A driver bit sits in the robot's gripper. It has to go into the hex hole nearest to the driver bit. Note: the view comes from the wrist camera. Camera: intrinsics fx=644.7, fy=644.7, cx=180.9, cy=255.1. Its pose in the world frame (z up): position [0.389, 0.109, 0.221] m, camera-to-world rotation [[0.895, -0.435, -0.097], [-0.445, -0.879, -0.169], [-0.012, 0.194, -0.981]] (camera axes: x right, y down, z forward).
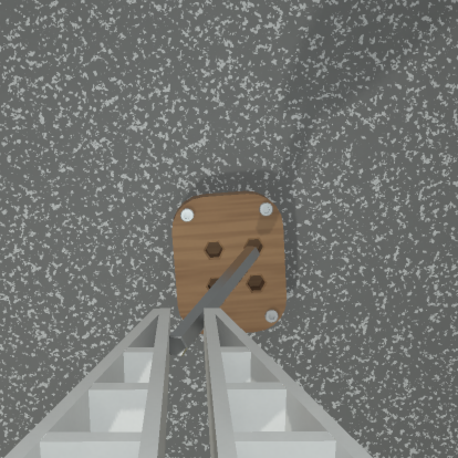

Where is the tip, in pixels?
[251, 253]

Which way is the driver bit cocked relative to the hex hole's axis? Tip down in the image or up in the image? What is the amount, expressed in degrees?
up, 7 degrees

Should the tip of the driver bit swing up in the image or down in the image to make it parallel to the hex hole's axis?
down

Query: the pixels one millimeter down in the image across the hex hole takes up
3.0

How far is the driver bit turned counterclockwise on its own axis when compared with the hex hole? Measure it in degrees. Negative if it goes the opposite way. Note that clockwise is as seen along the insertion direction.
-4

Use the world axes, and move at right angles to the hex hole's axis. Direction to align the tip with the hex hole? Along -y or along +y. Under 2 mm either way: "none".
none

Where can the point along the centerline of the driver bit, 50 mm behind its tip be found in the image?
[202, 313]

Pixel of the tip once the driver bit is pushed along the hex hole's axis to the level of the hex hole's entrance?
[248, 247]

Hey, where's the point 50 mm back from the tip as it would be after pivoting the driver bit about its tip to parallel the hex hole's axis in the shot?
[271, 292]

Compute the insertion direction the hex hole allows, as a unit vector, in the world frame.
[0.00, 0.00, -1.00]

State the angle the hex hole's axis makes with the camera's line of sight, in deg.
12 degrees

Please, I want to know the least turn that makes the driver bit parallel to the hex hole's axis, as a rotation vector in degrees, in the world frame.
[2, 20, 0]

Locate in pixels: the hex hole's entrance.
[254, 247]

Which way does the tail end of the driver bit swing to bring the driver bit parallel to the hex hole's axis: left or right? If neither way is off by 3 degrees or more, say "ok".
right

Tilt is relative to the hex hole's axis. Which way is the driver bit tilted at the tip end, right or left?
Right
